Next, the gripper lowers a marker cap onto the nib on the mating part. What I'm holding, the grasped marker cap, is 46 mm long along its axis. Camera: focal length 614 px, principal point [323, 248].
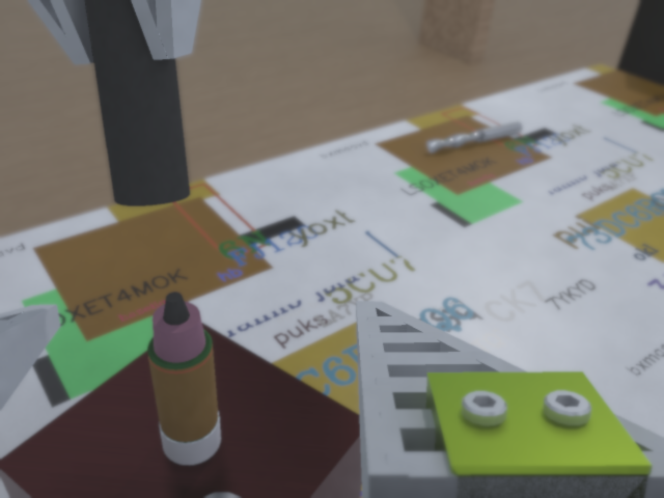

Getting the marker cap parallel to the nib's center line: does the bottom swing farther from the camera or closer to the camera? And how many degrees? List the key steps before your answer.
If it were straight, the marker cap would be seen about 59° from end-on
It's seen about 79° from end-on
Its back end leans 79 - 59 = 20° farther from the camera, so its bottom points closer to the camera
Answer: farther, 20°
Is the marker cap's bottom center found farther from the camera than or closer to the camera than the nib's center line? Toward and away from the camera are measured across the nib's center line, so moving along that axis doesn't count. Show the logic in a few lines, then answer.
Bottom at [152, 198], nib at [173, 296]
Gap along the axis ≈ 21.8 mm
Pushed straight on, it lands at [164, 285]
Its miss has a component of 12.2 px farther from the camera
Scale that way ≈ 3.05 px/mm
Offset = 12.2 / 3.05 = 4.0 mm
Answer: farther
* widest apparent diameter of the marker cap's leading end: 77 px
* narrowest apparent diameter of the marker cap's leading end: 14 px
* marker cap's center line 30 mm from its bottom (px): [131, 32]
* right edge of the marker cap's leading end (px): [190, 194]
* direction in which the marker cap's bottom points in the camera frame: [0.05, 0.96, 0.28]
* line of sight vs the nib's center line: 50°
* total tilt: 21°
